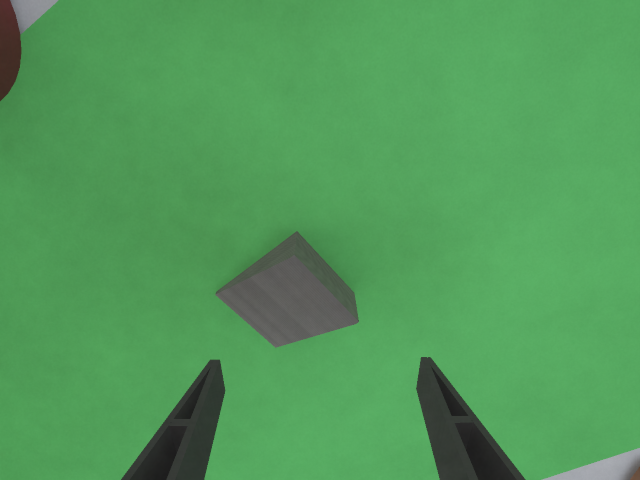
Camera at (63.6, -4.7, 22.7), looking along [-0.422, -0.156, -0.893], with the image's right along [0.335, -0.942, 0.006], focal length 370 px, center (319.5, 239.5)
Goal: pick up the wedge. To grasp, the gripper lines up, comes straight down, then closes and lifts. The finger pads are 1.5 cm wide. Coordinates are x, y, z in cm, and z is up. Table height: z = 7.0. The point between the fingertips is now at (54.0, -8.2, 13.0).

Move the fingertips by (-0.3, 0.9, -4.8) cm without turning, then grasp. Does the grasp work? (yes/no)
no
